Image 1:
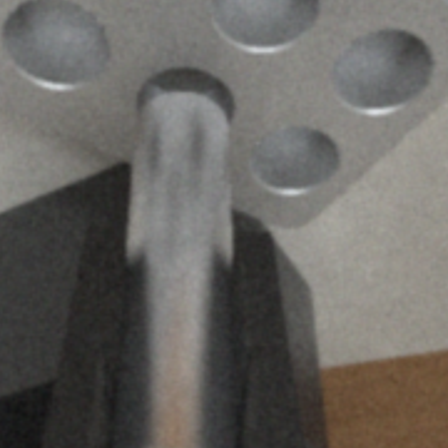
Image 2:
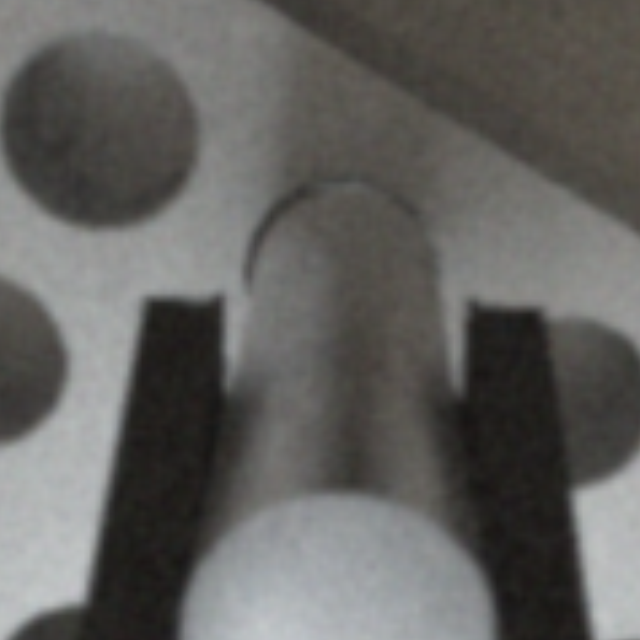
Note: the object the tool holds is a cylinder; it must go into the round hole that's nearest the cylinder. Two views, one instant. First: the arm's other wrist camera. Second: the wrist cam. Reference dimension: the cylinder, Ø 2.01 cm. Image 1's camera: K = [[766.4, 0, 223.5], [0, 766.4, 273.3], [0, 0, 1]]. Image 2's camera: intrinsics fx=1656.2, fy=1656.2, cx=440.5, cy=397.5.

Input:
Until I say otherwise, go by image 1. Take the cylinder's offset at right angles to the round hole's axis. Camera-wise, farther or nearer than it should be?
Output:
Farther

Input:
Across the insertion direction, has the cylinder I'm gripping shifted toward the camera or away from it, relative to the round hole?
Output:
It has shifted away from the camera.
